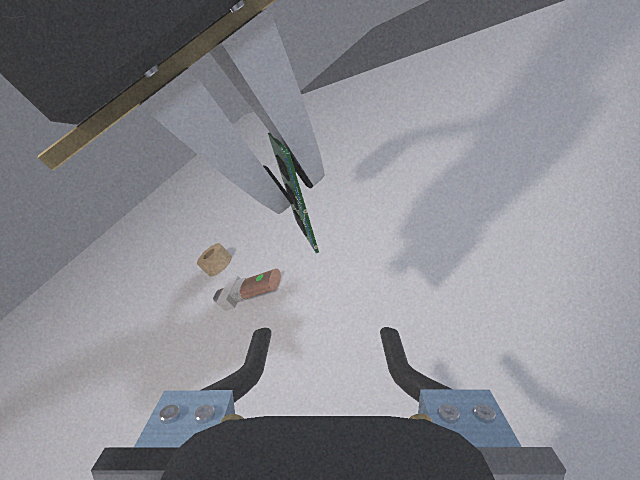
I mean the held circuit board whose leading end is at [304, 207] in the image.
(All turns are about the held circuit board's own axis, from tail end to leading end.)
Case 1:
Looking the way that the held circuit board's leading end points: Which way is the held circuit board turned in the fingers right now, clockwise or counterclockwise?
counterclockwise

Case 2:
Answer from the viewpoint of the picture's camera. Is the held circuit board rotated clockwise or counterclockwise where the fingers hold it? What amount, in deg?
clockwise, 18°

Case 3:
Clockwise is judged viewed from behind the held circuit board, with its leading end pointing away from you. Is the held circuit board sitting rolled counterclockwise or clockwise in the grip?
counterclockwise
